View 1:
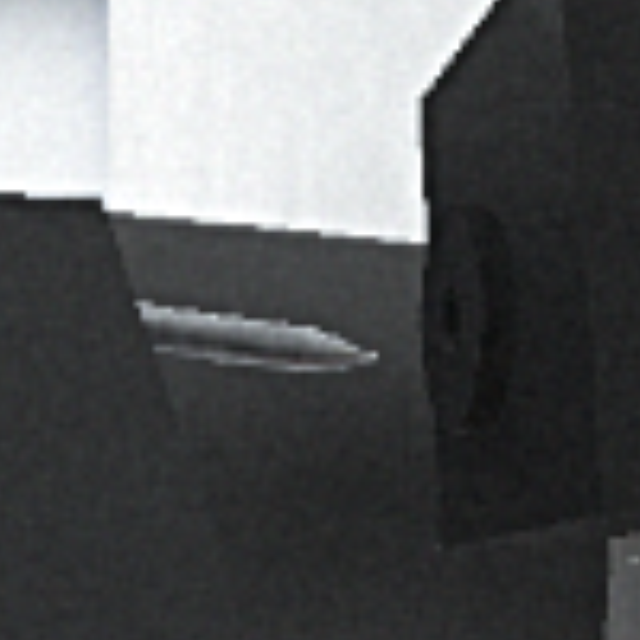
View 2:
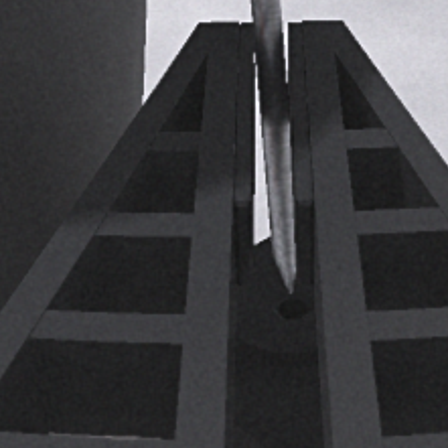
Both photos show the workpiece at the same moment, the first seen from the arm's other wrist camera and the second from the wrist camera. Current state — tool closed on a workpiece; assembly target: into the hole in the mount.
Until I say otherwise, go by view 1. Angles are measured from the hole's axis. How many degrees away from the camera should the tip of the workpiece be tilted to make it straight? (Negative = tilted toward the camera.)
20°
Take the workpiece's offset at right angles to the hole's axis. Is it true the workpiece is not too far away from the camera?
Yes
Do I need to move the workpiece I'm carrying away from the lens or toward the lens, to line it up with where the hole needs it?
I need to move it away from the lens.
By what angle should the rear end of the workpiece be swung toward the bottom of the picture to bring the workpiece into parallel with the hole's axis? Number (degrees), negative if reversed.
8
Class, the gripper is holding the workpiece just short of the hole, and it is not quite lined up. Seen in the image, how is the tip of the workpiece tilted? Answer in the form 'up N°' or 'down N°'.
down 8°
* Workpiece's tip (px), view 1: (376, 358)
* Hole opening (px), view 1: (449, 318)
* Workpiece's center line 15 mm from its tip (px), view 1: (183, 333)
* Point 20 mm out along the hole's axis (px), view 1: (194, 321)
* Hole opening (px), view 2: (293, 305)
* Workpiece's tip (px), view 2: (290, 292)
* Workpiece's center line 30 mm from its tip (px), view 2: (269, 52)
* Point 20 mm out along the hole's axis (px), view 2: (292, 182)
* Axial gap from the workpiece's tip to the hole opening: 6.7 mm
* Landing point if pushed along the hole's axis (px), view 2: (290, 332)
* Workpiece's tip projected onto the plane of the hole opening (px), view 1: (463, 356)
